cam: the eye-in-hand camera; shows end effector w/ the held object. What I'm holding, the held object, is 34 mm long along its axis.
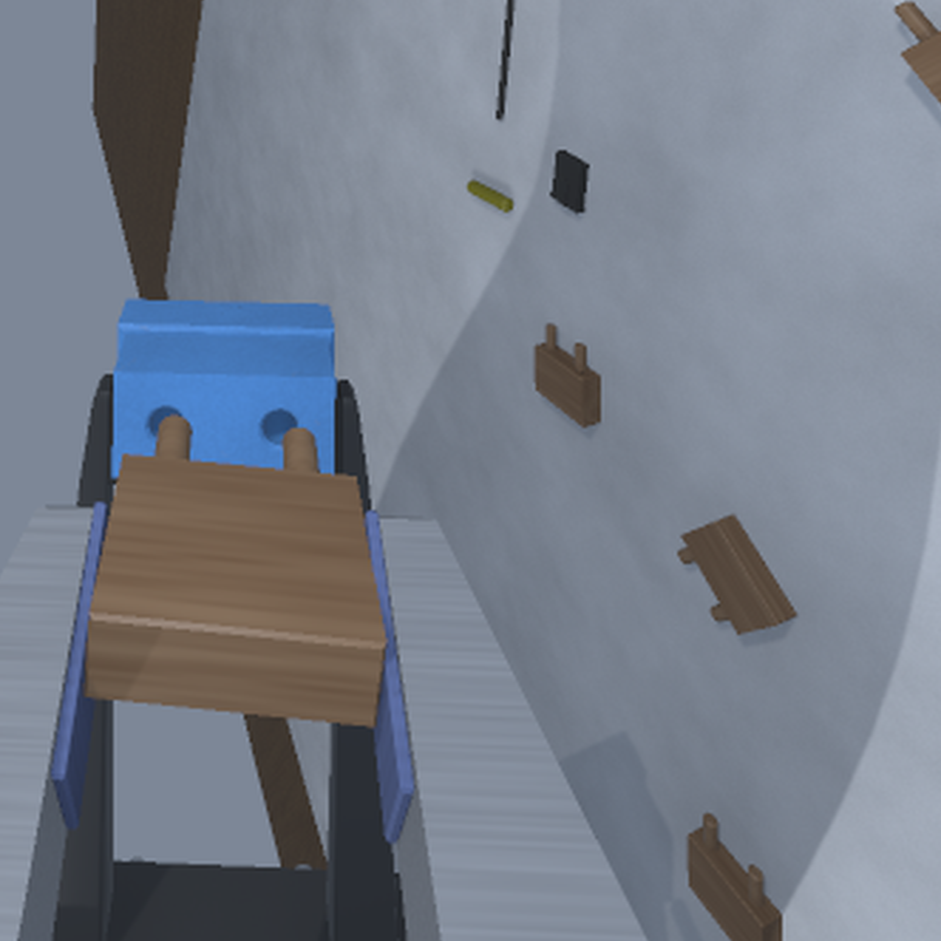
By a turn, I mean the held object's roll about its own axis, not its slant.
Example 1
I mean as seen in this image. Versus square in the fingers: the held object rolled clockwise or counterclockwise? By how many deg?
4 degrees clockwise
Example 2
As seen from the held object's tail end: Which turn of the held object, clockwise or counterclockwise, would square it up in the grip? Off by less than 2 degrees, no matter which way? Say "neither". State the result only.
counterclockwise
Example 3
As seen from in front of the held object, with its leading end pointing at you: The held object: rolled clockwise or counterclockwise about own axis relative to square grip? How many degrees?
4 degrees counterclockwise
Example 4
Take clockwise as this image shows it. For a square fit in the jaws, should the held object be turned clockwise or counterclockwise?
counterclockwise
